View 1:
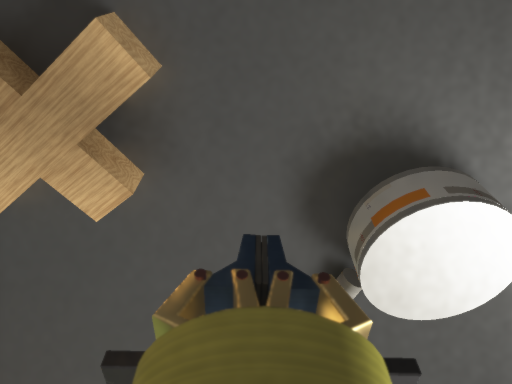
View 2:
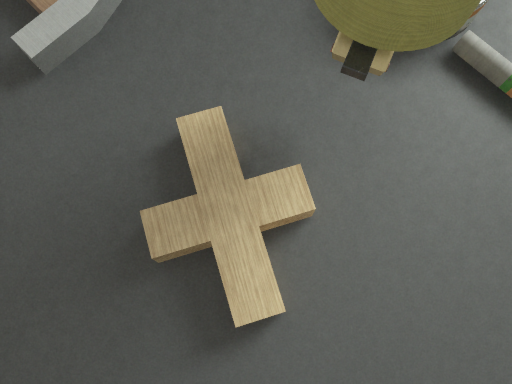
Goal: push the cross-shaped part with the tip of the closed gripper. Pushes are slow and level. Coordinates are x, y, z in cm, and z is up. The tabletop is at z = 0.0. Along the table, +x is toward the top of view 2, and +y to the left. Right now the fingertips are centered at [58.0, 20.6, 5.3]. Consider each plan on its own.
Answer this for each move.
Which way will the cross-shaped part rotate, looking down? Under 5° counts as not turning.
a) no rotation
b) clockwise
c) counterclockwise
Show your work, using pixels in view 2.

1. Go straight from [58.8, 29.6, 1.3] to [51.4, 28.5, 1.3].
Center of mass: [228, 213]
Path: [211, 73] to [224, 183]
The line of the push goes through the center of mass.
That leaves almost no lever to turn it.
Answer: a

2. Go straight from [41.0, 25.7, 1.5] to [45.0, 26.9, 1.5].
Center of mass: [228, 213]
Path: [273, 363] to [251, 289]
The line of the push goes through the center of mass.
That leaves almost no lever to turn it.
Answer: a
